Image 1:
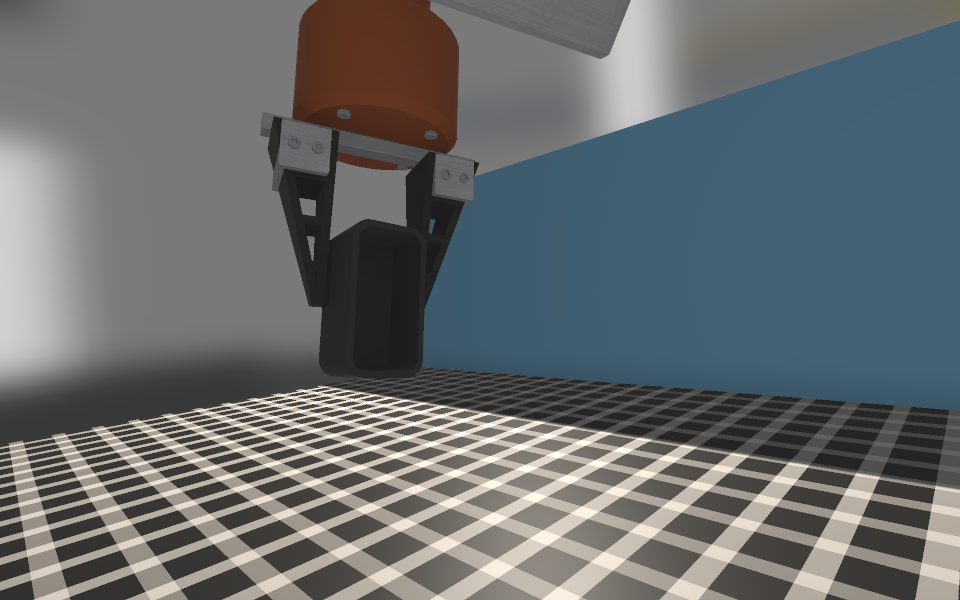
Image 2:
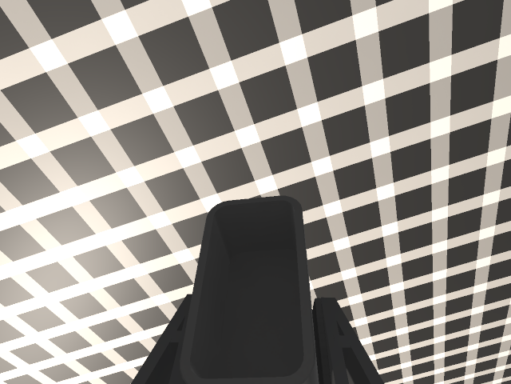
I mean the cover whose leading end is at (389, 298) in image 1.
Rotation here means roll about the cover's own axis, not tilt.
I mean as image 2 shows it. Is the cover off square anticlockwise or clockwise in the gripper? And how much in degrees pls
0 degrees

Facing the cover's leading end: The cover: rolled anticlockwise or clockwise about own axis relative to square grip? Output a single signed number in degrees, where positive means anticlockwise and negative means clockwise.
0

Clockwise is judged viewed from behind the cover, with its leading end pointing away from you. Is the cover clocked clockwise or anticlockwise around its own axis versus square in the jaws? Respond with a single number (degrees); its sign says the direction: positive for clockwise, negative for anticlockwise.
0

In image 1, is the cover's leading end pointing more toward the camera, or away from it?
toward
